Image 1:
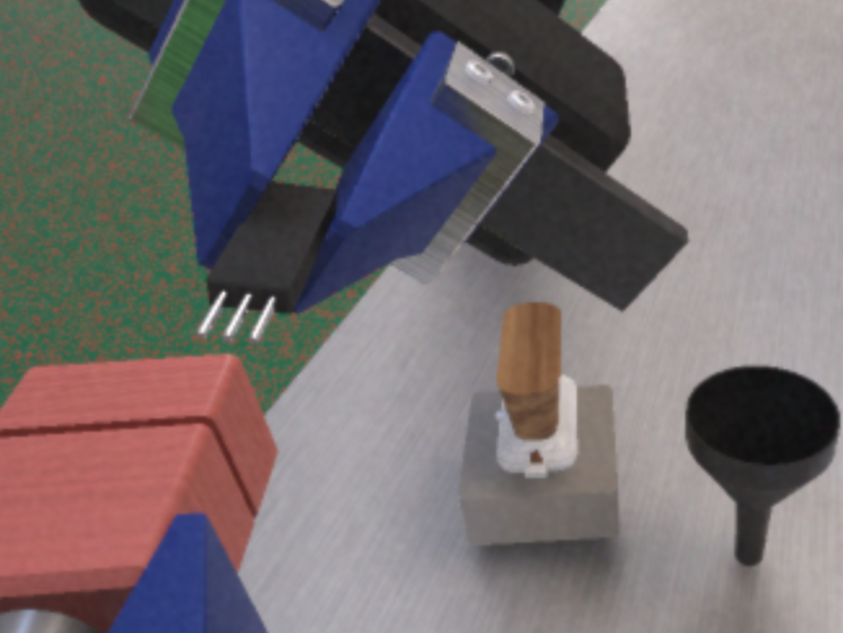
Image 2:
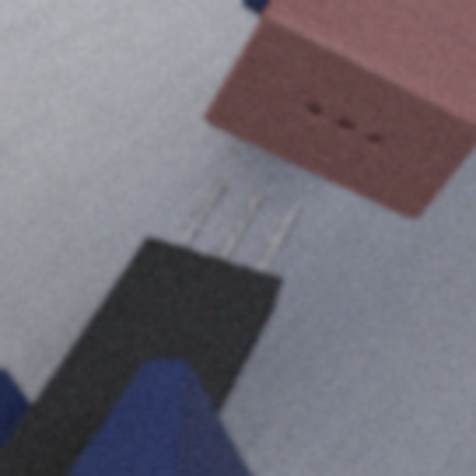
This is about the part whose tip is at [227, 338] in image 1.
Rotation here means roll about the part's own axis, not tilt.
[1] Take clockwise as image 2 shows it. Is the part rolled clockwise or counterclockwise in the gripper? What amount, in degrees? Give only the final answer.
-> clockwise, 28°
